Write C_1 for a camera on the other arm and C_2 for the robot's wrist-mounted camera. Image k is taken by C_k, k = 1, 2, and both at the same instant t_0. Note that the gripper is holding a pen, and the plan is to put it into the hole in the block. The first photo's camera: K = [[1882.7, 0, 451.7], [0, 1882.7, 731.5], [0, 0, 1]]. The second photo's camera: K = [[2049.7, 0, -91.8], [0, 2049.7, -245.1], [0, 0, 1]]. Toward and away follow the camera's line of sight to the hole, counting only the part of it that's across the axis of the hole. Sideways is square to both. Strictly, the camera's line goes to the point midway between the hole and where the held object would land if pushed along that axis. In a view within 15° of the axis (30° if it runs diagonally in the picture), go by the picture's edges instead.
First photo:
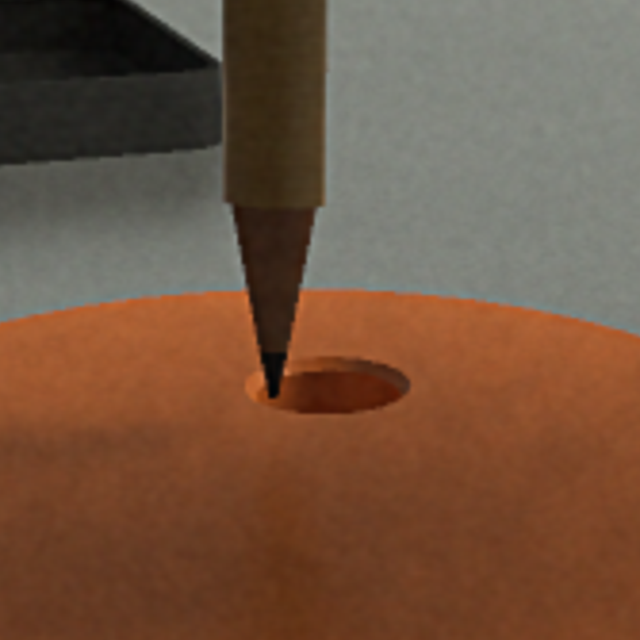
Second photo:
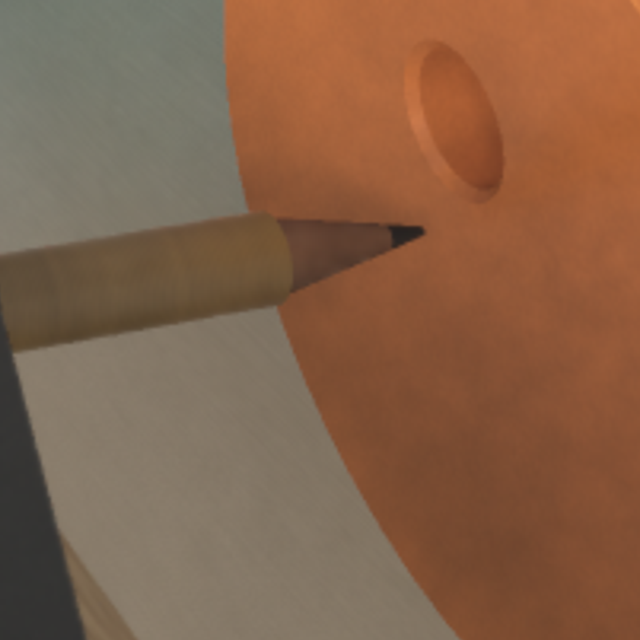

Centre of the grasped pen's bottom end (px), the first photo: x=273, y=397
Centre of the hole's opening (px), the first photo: x=328, y=384
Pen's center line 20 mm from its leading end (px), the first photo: x=274, y=192
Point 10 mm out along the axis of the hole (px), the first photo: x=326, y=293
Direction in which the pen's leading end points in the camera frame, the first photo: [-0.04, 0.93, 0.36]
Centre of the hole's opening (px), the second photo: x=452, y=121
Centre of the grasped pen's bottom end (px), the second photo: x=422, y=231
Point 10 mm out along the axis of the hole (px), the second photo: x=371, y=147
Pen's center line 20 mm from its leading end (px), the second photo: x=260, y=259
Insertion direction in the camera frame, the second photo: [0.93, -0.23, 0.30]
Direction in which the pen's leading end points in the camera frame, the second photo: [0.94, -0.07, 0.34]
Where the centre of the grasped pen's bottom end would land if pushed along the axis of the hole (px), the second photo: x=447, y=222
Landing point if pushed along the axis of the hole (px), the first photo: x=274, y=427
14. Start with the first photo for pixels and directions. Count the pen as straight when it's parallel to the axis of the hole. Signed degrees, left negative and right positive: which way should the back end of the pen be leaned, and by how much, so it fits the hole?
-2.2°
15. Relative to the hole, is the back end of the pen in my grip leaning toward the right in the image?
Yes
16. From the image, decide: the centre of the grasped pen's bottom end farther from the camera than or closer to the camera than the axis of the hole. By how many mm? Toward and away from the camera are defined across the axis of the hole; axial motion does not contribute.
12.2 mm closer
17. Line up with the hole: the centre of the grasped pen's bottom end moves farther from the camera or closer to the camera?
Farther
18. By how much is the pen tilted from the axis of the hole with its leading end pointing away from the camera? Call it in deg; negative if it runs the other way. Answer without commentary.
-9.1
